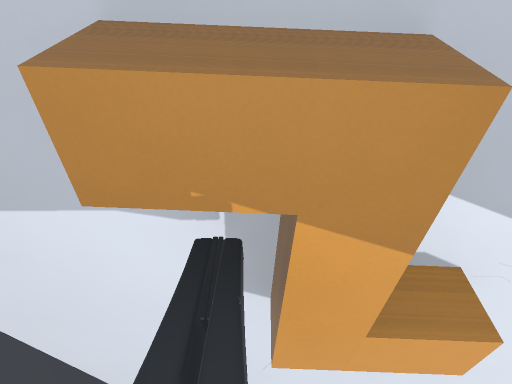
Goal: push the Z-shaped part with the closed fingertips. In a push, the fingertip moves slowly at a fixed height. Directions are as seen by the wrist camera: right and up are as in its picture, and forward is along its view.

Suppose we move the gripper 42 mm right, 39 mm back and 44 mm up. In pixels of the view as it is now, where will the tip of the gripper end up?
(442, 24)

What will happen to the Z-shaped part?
It slides, and turns clockwise by about 30° (seen from above).

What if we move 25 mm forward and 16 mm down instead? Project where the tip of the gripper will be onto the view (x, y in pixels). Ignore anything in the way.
(227, 277)

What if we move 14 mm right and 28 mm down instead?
(266, 341)
